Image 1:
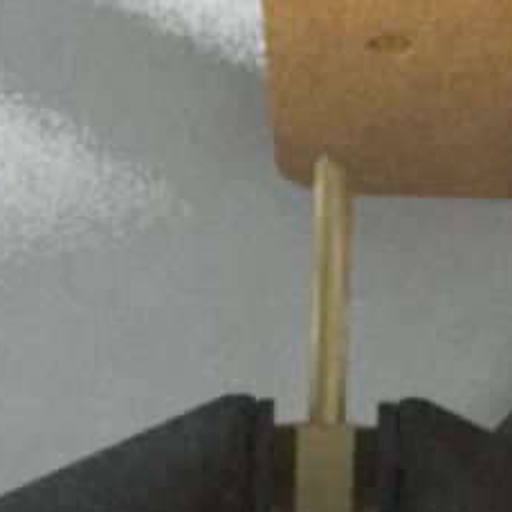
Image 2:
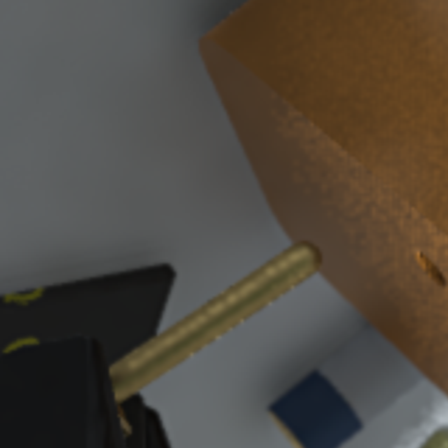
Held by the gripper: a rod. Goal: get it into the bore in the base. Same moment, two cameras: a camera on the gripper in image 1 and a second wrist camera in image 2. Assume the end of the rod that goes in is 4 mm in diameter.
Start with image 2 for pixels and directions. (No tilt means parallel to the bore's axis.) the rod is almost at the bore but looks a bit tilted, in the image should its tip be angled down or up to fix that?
its tip should be angled up.
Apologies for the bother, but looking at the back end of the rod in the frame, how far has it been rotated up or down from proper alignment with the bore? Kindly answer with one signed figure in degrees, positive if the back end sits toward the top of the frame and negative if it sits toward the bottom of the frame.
+5.1°
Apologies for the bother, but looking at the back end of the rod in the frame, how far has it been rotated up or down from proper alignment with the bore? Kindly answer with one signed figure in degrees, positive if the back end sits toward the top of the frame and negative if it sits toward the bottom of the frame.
+5.1°
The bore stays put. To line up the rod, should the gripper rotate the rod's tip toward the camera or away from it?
Rotate the tip 2.5° away from the camera.
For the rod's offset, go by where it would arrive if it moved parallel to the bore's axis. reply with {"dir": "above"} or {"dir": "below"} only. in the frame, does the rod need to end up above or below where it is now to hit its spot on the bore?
{"dir": "below"}
